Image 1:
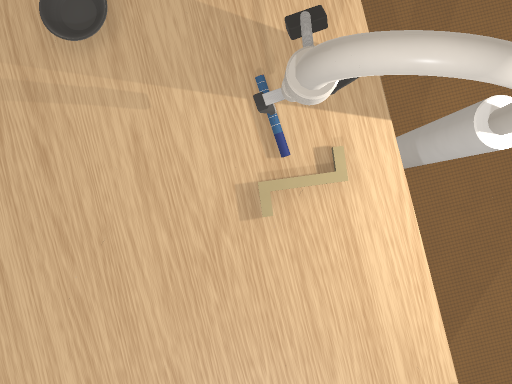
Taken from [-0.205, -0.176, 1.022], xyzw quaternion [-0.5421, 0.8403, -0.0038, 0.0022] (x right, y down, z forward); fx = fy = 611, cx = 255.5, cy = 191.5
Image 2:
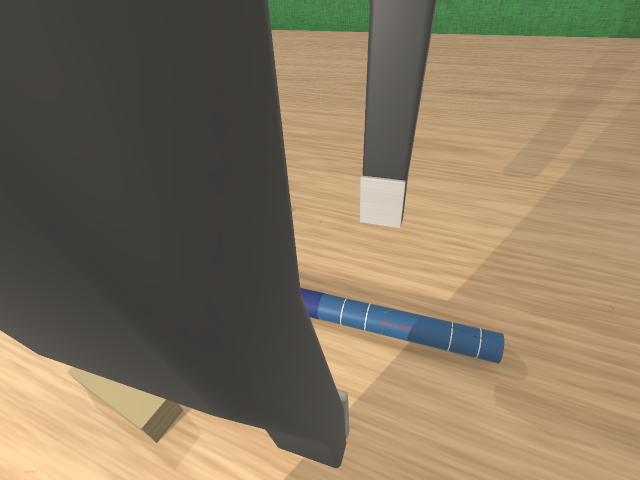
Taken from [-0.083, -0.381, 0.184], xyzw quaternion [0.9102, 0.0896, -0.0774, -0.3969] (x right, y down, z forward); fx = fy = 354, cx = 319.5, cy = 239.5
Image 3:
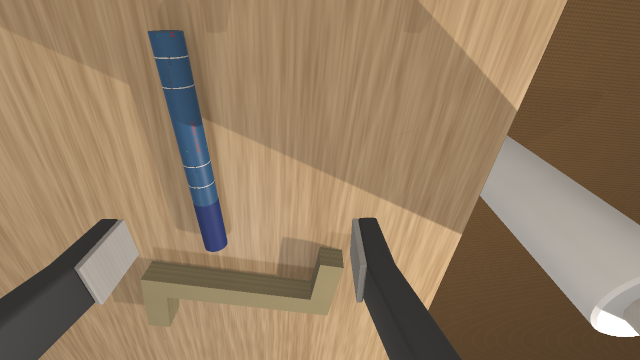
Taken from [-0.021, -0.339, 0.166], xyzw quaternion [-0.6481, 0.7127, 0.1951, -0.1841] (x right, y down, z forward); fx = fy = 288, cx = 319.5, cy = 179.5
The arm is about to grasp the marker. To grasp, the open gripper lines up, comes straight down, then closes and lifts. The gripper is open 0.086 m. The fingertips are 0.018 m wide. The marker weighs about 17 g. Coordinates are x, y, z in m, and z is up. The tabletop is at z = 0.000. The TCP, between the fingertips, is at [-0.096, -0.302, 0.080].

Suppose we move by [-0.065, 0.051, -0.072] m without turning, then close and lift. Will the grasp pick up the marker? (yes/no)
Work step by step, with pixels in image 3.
Open fingertips: [156, 240] and [274, 240]
Their height above the table: 0.008 m
Way in: clear.
The fingers overlap it by 0.008 m from their tips.
Width at the pads: 0.015 m
Once gripped, the pads press on it about 5° from head-on.
Weight: about 17 g
Center of mass: [196, 159], 0.065 m horizontally from the middle of where it's gripped
The pads can hold that.
Answer: yes

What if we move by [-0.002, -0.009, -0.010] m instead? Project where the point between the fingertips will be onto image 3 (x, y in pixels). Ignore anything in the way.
[268, 221]

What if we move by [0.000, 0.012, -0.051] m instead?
[240, 173]
